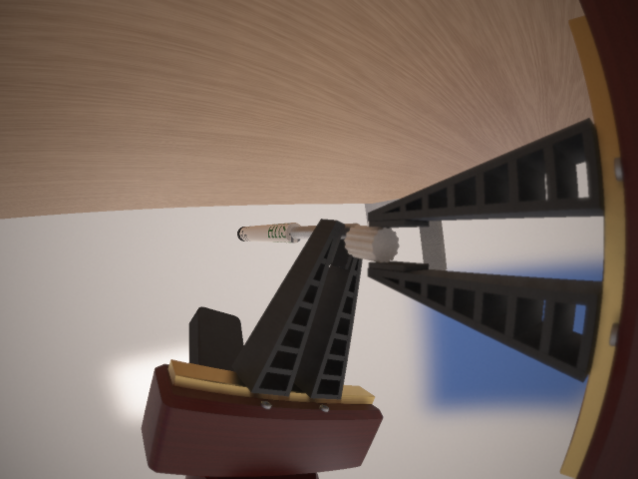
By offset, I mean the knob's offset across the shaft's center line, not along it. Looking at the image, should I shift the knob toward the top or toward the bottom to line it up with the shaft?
Shift it toward the top of the image.
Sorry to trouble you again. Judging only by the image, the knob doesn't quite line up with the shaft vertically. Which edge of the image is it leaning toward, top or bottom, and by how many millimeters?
Bottom, 4.4 mm
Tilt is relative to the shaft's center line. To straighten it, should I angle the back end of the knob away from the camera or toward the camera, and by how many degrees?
Away from the camera, 3.7 degrees
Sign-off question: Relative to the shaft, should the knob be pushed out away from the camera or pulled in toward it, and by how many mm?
Out away from the camera, 6.5 mm
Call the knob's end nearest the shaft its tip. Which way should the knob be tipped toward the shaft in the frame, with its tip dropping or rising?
dropping
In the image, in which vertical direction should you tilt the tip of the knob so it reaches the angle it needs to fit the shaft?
Down
